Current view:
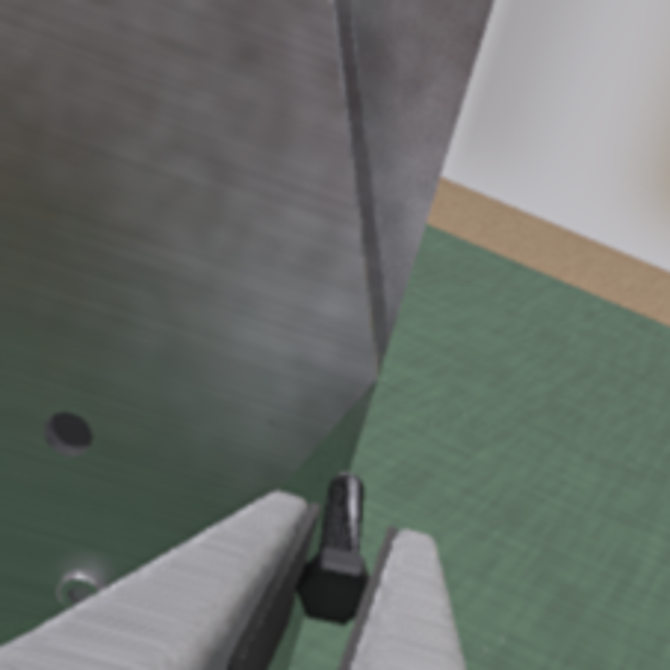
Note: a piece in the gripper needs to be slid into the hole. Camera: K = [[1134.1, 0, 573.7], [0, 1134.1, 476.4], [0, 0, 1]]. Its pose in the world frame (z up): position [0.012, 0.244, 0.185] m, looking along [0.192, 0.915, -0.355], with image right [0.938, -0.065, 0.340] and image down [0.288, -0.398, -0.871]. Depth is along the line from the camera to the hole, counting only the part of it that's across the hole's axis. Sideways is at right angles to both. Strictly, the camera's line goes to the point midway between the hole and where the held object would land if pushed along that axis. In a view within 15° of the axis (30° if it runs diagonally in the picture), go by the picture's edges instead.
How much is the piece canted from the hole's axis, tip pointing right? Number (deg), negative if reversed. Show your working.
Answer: Tip at (346, 488)
20 mm back along its center line: (338, 559)
If it were straight, that would be at (326, 556)
The difference has a component of 11.4 px right
At about 8.34 px/mm, that's 11.4 / 8.34 = 1.4 mm
Its rear end leans asin(1.4 / 20) = 4° that way, so its tip points left
Answer: -4
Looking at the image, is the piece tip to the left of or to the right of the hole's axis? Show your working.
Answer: Tip at (346, 488), hole at (68, 434)
Gap along the axis ≈ 1.2 mm
Pushed straight in, it lands at (347, 484)
Its miss has a component of 266.2 px right
Scale that way ≈ 7.71 px/mm
Offset = 266.2 / 7.71 = 34.5 mm
Answer: right
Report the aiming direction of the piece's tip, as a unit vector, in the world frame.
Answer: [-0.07, 1.00, 0.00]
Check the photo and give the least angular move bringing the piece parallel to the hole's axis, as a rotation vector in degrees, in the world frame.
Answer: [0, 0, -4]
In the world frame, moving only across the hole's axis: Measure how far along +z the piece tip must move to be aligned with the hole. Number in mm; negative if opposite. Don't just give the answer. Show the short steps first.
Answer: Move right ≈ -34.5 mm, along [0.97, 0.00, -0.24]
Move to the far side ≈ 13.2 mm, along [-0.24, 0.00, -0.97]
z: -34.5 × -0.24 + 13.2 × -0.97 = -4.5 mm
Answer: -4.5
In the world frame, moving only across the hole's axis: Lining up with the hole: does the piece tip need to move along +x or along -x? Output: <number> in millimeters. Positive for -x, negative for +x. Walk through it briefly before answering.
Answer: Move right ≈ -34.5 mm, along [0.97, 0.00, -0.24]
Move to the far side ≈ 13.2 mm, along [-0.24, 0.00, -0.97]
x: -34.5 × 0.97 + 13.2 × -0.24 = -36.6 mm
Answer: 36.6
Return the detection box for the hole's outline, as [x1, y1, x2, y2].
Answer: [43, 412, 92, 455]
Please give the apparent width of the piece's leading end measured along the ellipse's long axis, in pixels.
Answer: 36 px
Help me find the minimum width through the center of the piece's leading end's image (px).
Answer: 32 px
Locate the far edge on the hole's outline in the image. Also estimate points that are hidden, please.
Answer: (58, 452)
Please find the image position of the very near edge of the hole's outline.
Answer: (78, 415)
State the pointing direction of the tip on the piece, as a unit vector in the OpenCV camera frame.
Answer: [-0.13, -0.42, 0.90]
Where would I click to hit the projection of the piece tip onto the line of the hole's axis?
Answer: (65, 437)
